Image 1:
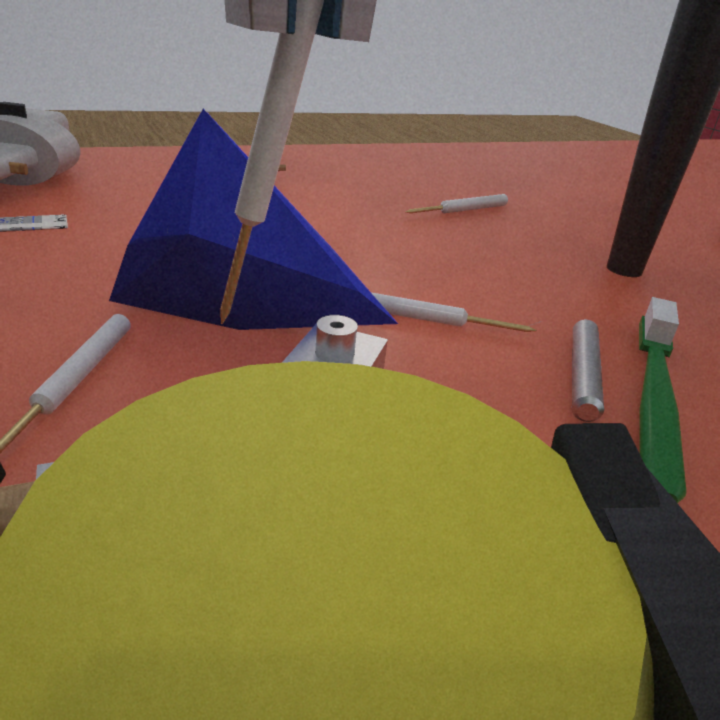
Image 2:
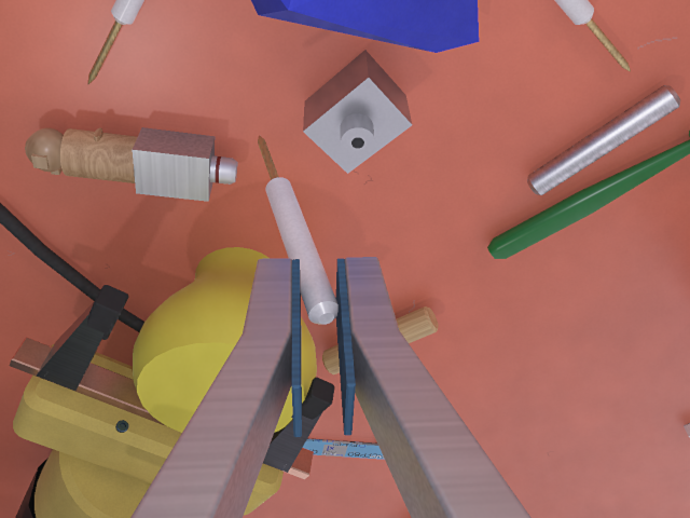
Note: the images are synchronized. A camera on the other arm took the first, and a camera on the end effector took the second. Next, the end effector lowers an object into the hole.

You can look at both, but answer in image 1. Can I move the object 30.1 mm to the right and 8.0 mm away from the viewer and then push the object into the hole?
Not yet. Tilt the object's tail end 14.1° to the left and 5.9° toward the viewer, pivoting on its tip. Then make that move, and slide it straight in.
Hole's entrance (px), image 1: [337, 324]
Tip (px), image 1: [221, 323]
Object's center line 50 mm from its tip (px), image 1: [273, 124]
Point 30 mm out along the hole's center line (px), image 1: [345, 219]
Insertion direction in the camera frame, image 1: [-0.09, 0.85, 0.52]
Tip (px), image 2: [259, 135]
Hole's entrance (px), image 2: [357, 143]
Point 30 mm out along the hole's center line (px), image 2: [362, 199]
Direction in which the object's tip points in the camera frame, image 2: [-0.29, -0.65, 0.70]
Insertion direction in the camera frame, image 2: [-0.02, -0.67, 0.74]
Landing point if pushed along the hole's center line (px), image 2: [260, 129]
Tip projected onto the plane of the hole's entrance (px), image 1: [222, 336]
